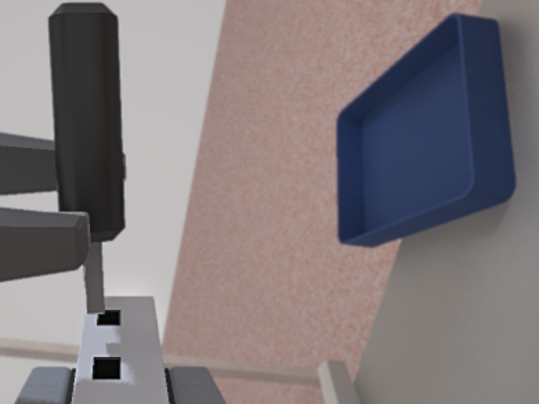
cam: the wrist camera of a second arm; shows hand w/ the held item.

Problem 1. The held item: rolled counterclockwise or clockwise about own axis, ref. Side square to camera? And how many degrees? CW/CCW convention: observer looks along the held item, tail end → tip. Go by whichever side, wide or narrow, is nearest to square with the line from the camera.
2° counterclockwise
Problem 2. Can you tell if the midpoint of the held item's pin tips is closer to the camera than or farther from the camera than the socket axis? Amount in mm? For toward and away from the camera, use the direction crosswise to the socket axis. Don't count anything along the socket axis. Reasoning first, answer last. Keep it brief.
Tip at (93, 297), socket at (108, 340)
Gap along the axis ≈ 6.5 mm
Pushed straight in, it lands at (93, 320)
Its miss has a component of 20.7 px farther from the camera
Scale that way ≈ 2.11 px/mm
Offset = 20.7 / 2.11 = 9.8 mm
Answer: 9.8 mm farther
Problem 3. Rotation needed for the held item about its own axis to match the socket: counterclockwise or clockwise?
clockwise
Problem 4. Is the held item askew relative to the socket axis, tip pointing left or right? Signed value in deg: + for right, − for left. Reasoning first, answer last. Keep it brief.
Tip at (93, 297)
50 mm back along its center line: (83, 89)
If it were straight, that would be at (89, 88)
The difference has a component of 6.3 px left
At about 4.46 px/mm, that's 6.3 / 4.46 = 1.4 mm
Its tail end leans asin(1.4 / 50) = 2° that way, so its tip points right
Answer: 2
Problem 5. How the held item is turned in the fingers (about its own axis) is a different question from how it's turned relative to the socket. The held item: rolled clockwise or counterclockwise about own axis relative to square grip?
counterclockwise
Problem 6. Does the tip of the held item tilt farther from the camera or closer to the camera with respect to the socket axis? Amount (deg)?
10° closer
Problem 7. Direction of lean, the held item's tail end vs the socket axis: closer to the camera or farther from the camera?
farther
